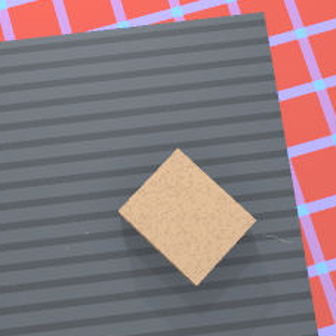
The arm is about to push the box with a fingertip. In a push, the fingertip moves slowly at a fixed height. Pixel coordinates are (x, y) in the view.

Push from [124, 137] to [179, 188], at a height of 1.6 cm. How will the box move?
It slides, and turns clockwise by about 15° (seen from above).
